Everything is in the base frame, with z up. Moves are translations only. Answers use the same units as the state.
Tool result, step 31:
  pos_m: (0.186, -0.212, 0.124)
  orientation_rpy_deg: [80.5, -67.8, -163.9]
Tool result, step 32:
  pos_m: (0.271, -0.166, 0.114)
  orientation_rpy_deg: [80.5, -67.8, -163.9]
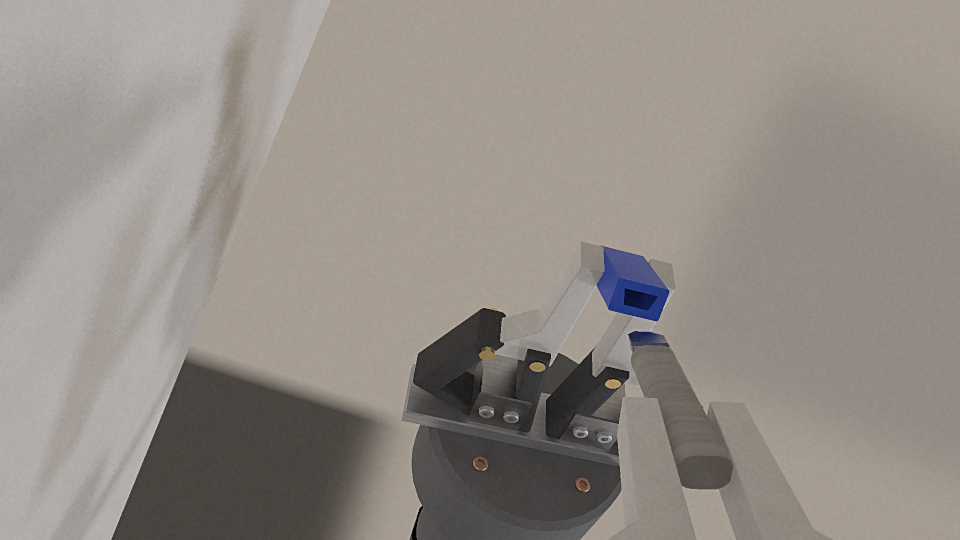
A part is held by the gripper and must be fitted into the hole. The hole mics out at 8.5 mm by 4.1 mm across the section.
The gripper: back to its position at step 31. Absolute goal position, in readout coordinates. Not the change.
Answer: (0.186, -0.212, 0.124)

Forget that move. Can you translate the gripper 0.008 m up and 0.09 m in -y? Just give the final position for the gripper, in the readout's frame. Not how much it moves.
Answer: (0.271, -0.256, 0.122)

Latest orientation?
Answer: [80.5, -67.8, -163.9]
